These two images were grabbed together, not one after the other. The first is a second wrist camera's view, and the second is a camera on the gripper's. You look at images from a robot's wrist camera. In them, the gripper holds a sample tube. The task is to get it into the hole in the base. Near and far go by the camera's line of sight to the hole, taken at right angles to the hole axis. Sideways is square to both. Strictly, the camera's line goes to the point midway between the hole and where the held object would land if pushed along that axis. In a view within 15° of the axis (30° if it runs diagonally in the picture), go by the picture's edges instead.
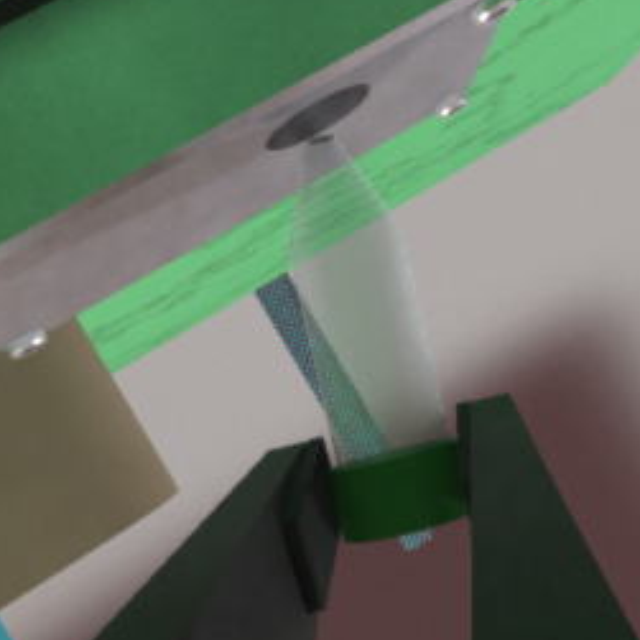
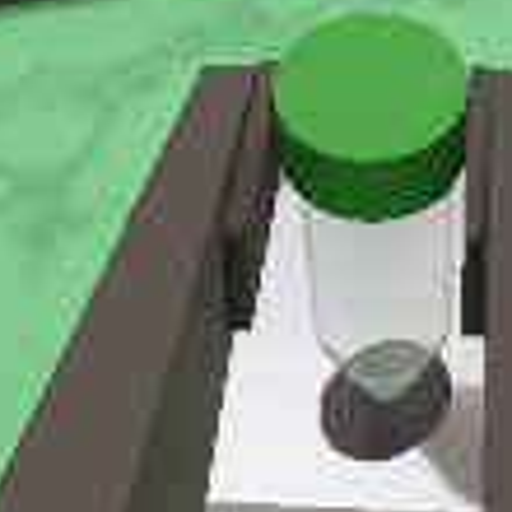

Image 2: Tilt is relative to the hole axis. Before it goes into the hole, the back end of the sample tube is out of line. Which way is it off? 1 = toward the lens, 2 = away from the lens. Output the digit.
1
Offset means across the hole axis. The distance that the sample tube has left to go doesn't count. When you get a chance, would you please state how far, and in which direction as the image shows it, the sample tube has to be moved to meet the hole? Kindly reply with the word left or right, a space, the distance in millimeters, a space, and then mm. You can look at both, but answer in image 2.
left 1.0 mm
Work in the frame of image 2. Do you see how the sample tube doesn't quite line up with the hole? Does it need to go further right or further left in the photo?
It needs to go further left.
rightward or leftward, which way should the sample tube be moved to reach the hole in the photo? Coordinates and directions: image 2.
leftward
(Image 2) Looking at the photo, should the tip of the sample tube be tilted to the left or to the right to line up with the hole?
To the right.
